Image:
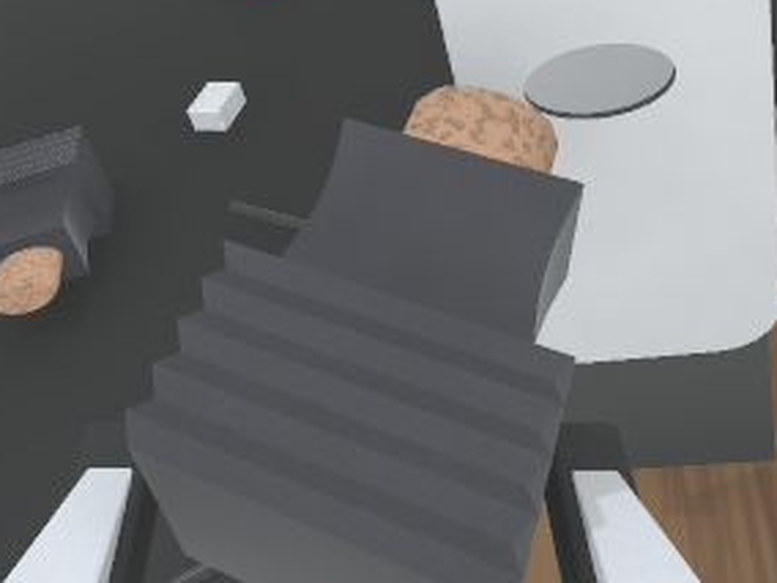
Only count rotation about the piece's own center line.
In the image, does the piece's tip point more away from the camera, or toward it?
Away
